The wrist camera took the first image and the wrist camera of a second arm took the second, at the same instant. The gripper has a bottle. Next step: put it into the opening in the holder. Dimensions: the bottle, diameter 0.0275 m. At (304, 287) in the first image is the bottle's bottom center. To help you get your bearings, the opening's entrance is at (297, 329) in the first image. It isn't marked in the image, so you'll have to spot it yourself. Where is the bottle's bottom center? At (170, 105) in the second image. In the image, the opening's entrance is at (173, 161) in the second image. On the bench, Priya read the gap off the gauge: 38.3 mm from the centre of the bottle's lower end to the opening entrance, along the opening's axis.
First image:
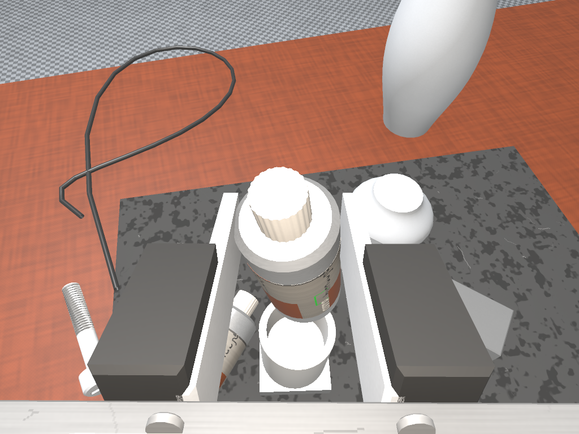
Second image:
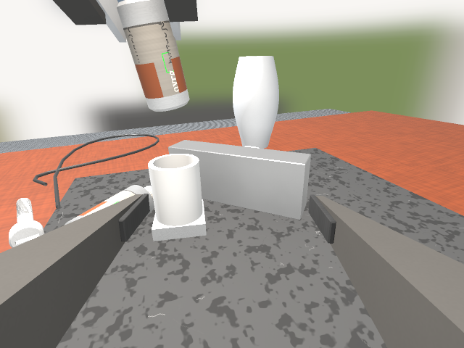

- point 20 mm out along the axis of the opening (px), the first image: (299, 313)
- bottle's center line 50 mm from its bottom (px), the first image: (289, 233)
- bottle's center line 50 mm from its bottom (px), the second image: (146, 20)
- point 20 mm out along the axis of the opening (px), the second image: (170, 133)
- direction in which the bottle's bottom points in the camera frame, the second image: [0.15, 0.86, 0.50]
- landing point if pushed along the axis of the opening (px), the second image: (176, 159)
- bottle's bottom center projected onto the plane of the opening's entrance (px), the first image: (299, 321)
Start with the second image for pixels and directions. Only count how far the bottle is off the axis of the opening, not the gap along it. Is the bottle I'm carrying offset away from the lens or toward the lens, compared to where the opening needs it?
It's offset away from the lens.
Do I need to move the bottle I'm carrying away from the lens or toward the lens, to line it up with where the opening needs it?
I need to move it toward the lens.
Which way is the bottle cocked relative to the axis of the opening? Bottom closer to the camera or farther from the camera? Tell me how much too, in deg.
farther, 6°
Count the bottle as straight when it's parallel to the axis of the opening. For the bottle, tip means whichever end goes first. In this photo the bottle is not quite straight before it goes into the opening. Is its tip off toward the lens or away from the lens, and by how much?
Away from the lens, 6°
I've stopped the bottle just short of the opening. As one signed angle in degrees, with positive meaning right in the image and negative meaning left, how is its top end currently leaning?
-9°
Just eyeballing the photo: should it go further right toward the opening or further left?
It should go further left.
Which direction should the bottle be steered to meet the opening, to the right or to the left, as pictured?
It should be steered to the left.
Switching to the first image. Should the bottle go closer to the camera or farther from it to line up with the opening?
Closer
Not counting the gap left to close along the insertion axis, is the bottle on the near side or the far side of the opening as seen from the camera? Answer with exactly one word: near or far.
far
